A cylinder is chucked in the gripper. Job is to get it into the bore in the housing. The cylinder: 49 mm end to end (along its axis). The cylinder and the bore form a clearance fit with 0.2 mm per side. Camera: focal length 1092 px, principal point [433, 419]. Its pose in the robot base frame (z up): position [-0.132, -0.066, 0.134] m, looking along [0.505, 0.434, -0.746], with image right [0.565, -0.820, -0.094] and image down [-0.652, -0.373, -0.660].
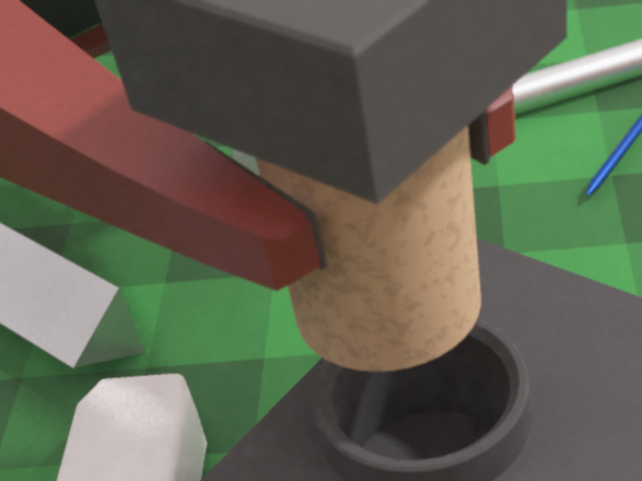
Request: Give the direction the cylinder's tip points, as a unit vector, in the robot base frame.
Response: [-0.01, 0.00, -1.00]
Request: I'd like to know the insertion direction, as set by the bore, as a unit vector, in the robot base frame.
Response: [0.00, 0.00, -1.00]
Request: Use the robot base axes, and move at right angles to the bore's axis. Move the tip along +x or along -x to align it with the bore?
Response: -x
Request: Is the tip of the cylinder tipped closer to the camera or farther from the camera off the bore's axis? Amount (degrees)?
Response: 0°
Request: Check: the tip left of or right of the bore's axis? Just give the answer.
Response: Left
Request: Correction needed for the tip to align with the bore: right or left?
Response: Right
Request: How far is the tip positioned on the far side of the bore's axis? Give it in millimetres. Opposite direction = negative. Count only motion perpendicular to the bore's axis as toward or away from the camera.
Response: 4.2
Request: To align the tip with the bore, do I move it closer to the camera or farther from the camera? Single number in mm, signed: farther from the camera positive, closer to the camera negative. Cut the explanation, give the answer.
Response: -4.2
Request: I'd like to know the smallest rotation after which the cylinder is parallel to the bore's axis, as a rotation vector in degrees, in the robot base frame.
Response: [0, 0, 0]
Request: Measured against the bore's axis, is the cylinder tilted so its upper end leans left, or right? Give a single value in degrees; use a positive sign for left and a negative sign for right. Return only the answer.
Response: 0
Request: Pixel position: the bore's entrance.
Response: [419, 384]
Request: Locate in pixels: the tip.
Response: [389, 311]
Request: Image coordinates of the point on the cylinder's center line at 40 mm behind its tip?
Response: [341, 17]
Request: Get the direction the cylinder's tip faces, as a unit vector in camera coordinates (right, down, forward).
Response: [0.09, 0.66, 0.74]
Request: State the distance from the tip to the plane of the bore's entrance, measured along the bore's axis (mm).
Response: 9.7 mm
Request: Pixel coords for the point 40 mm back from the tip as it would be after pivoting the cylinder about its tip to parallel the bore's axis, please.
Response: [339, 19]
